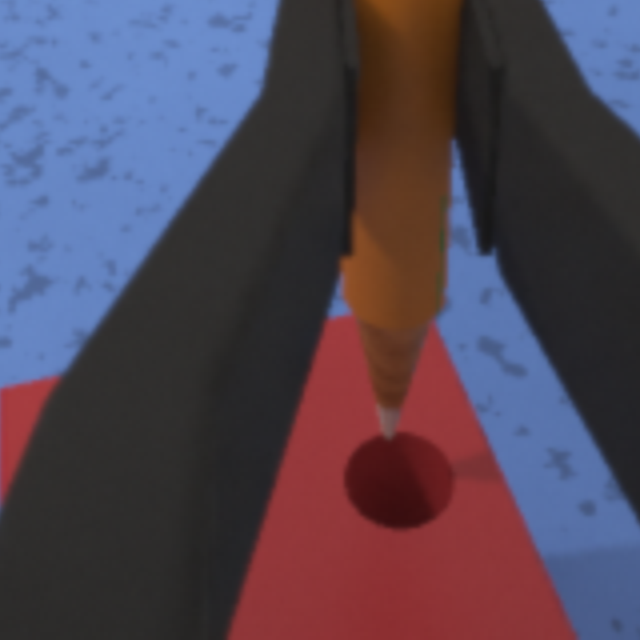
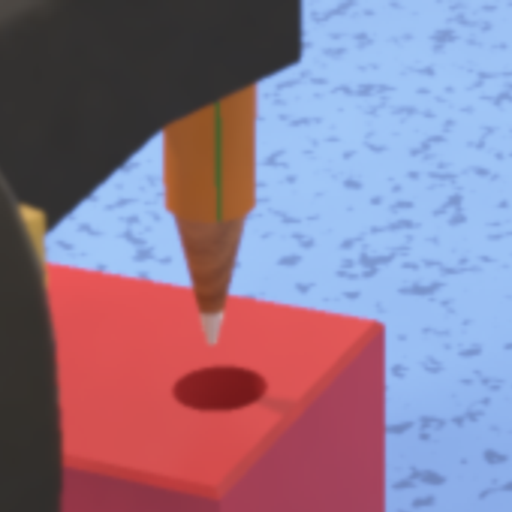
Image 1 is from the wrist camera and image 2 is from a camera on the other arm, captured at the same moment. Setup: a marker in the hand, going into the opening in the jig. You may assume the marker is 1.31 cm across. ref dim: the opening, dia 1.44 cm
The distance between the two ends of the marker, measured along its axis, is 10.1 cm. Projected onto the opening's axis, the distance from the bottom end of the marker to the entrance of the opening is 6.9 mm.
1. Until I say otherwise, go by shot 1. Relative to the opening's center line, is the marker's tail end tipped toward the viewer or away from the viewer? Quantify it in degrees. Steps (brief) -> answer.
If it were straight, the marker would be seen about 44° from end-on
It's seen about 46° from end-on
Its tail end leans 46 - 44 = 2° away from the viewer, so its lower end points toward the viewer
Answer: away, 2 degrees

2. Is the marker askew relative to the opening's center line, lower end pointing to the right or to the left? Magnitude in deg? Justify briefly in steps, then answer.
Lower end at (388, 433)
50 mm back along its center line: (402, 80)
If it were straight, that would be at (392, 90)
The difference has a component of 10.0 px to the right
At about 8.39 px/mm, that's 10.0 / 8.39 = 1.2 mm
Its tail end leans asin(1.2 / 50) = 1° that way, so its lower end points to the left
Answer: left, 1 degree
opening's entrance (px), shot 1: (399, 478)
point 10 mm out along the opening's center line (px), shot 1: (399, 415)
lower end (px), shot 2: (211, 342)
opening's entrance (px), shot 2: (219, 388)
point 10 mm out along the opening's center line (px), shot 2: (216, 326)
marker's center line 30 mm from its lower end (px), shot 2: (209, 140)
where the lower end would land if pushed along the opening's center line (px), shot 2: (214, 385)
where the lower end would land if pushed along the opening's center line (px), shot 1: (388, 476)
